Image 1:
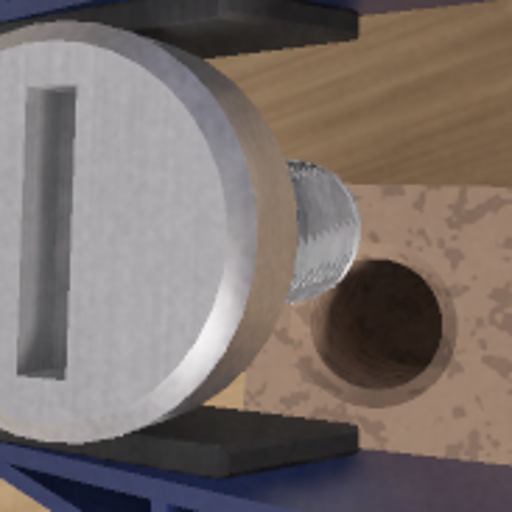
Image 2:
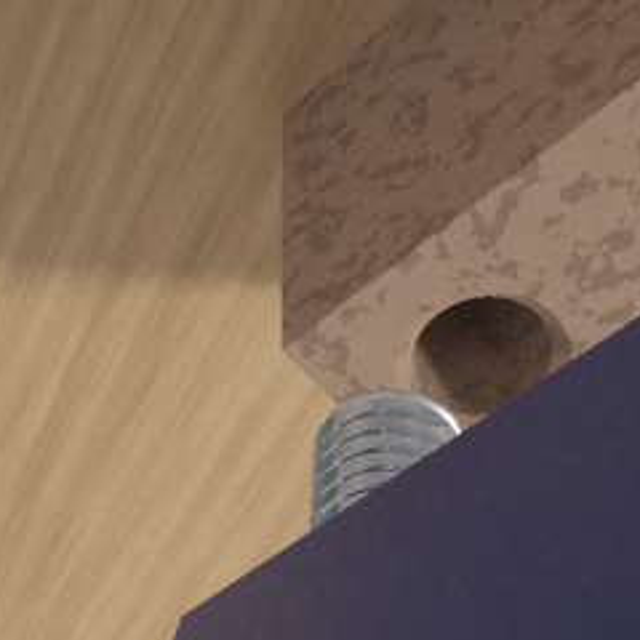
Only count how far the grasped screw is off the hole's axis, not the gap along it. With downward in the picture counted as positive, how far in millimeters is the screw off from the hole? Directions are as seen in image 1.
-11.5 mm

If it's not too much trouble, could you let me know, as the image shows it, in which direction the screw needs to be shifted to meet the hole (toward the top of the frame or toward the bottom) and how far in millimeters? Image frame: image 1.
Toward the bottom of the frame, 11.5 mm

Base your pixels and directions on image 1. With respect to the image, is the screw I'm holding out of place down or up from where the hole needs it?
up

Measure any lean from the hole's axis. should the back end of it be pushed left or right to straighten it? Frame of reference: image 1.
right

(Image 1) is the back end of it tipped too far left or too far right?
left

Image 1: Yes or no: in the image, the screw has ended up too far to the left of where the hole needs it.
Yes

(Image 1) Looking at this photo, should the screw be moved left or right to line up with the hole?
It should be moved right.
